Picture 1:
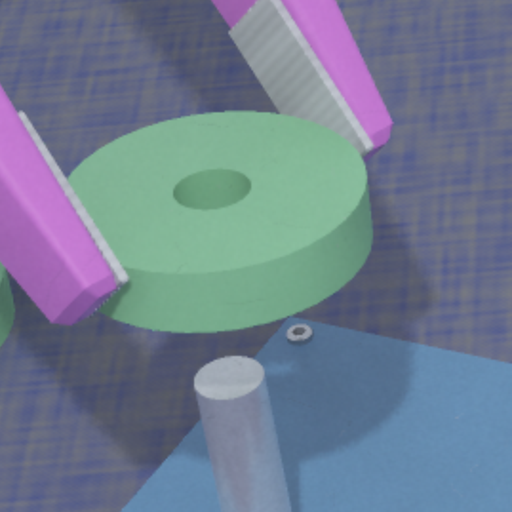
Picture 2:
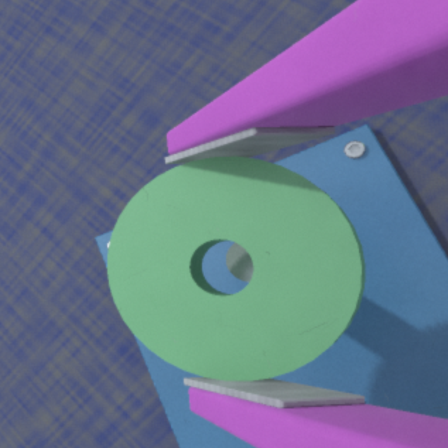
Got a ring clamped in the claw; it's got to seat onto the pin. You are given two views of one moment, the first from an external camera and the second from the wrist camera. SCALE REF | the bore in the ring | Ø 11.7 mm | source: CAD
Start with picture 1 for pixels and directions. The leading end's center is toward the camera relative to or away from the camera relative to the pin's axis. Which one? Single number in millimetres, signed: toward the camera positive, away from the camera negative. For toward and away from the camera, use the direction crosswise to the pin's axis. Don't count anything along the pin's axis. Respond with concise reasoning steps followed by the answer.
Leading end at (220, 248), pin at (228, 377)
Gap along the axis ≈ 22.4 mm
Pushed straight on, it lands at (244, 367)
Its miss has a component of 6.9 px away from the camera
Scale that way ≈ 3.83 px/mm
Offset = 6.9 / 3.83 = 1.8 mm
Answer: -1.8

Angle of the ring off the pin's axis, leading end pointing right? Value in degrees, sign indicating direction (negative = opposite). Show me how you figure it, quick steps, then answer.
Leading end at (220, 248)
10 mm back along its center line: (212, 191)
If it were straight, that would be at (209, 193)
The difference has a component of 3.6 px right
At about 6.78 px/mm, that's 3.6 / 6.78 = 0.5 mm
Its tail end leans asin(0.5 / 10) = 3° that way, so its leading end points left
Answer: -3

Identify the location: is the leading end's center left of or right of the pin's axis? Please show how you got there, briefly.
Leading end at (220, 248), pin at (228, 377)
Gap along the axis ≈ 22.4 mm
Pushed straight on, it lands at (244, 367)
Its miss has a component of 17.1 px right
Scale that way ≈ 6.53 px/mm
Offset = 17.1 / 6.53 = 2.6 mm
Answer: right
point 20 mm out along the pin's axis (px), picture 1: (207, 271)
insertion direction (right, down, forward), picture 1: [0.13, 0.80, 0.58]
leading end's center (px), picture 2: (231, 267)
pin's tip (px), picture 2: (251, 259)
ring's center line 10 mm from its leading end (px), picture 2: (221, 267)
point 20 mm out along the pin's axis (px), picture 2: (232, 253)
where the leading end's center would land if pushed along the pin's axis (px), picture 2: (252, 273)

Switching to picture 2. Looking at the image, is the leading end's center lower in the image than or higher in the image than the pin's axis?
lower

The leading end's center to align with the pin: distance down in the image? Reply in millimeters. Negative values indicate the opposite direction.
-3.2
